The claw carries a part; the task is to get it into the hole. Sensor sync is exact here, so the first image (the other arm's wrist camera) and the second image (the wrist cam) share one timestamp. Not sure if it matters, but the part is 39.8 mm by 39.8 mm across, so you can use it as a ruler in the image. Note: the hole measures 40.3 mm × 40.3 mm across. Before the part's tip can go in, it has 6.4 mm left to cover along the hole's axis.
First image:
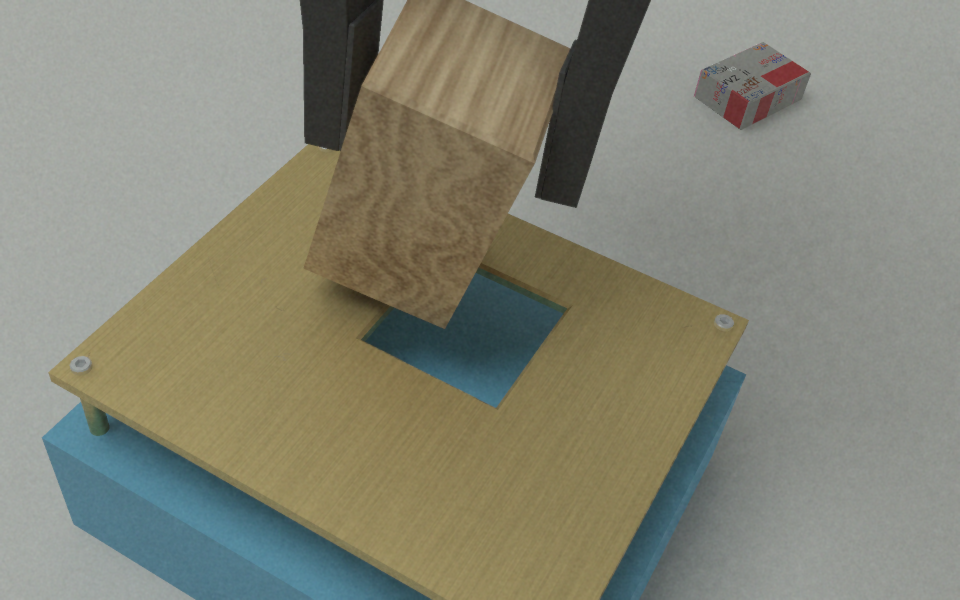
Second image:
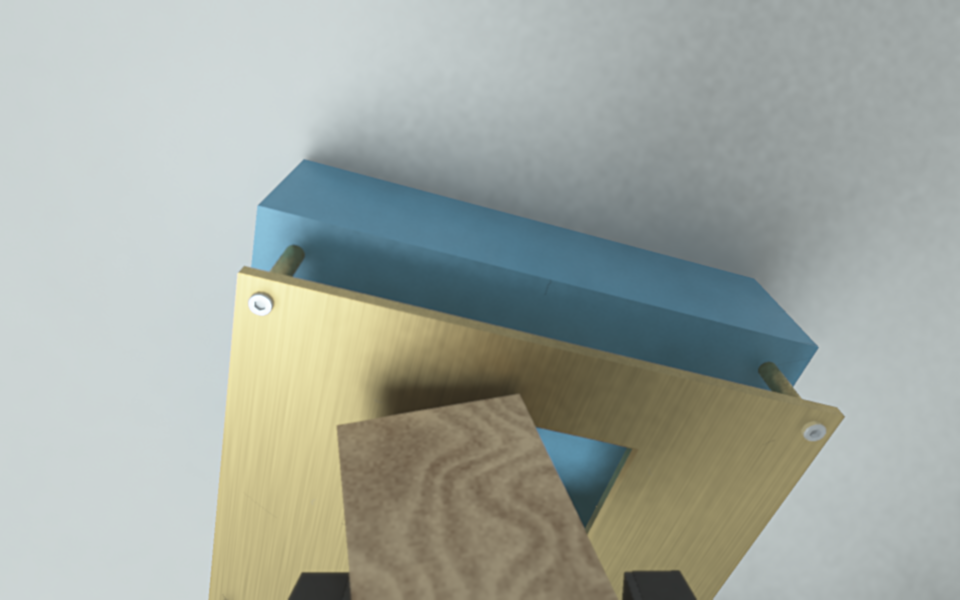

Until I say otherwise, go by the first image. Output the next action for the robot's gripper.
Swing the part's rear end 13 degrees to the left and 8 degrees away from the viewer, pivoting on its tip. Turn it 15 degrees clockwise, as seen from its rear end. Shift the part 20.1 mm to the right and 19.5 mm toward the viewer. Then guide it straight in.
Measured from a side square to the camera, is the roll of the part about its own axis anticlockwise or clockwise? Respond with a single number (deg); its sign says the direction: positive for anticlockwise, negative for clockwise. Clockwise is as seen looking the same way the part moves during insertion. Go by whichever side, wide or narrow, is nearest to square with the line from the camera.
0
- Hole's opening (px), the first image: (466, 321)
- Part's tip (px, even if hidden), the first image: (397, 247)
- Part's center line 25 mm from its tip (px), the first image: (421, 189)
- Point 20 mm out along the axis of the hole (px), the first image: (472, 268)
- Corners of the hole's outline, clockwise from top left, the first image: (440, 247), (567, 305), (496, 405), (360, 337)
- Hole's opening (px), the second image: (529, 493)
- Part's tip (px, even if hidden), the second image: (432, 468)
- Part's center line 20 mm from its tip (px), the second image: (451, 541)
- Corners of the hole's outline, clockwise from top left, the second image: (474, 417), (633, 451), (577, 558), (435, 531)
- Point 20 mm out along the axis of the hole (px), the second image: (536, 560)
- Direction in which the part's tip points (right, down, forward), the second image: [-0.26, -0.53, 0.81]
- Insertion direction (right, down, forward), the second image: [0.00, -0.48, 0.88]
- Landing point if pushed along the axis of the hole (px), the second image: (434, 450)
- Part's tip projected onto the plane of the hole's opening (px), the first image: (396, 263)
